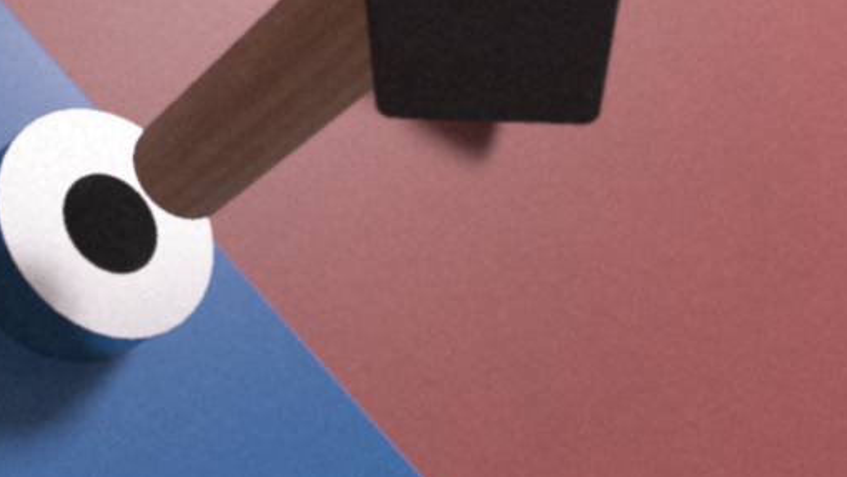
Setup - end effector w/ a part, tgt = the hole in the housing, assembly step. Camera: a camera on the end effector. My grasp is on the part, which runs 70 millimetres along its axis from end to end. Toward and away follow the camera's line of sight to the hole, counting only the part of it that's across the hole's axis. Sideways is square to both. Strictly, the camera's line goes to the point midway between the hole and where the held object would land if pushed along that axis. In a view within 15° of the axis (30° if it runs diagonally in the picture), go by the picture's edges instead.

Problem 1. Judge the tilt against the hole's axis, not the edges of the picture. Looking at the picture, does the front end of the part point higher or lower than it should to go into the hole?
lower
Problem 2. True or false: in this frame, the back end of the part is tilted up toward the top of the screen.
True
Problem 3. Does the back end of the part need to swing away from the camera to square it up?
Yes
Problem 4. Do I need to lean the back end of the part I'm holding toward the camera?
No.
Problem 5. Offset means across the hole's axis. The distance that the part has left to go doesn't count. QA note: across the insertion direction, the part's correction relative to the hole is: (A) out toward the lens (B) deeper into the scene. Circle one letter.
A
